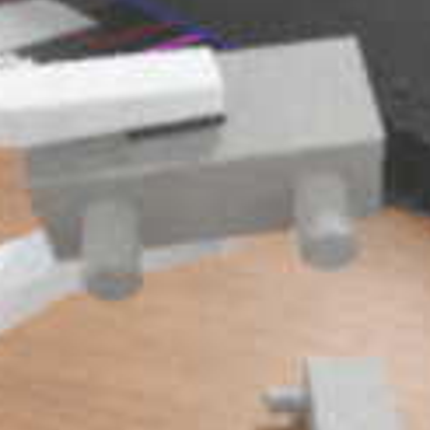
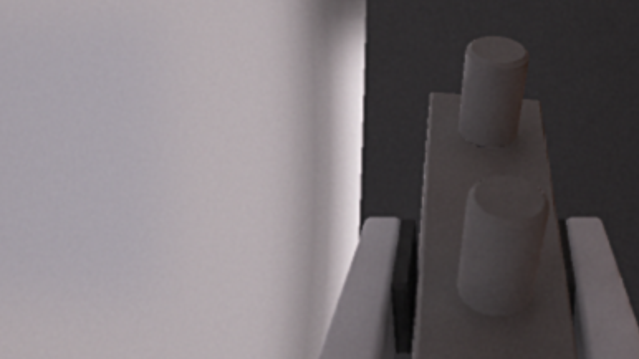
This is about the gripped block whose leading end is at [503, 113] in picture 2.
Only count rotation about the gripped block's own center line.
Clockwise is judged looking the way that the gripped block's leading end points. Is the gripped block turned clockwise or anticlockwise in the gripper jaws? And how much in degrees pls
Clockwise, 1 degree
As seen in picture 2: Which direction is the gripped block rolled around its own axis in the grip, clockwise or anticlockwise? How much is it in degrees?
Anticlockwise, 1 degree
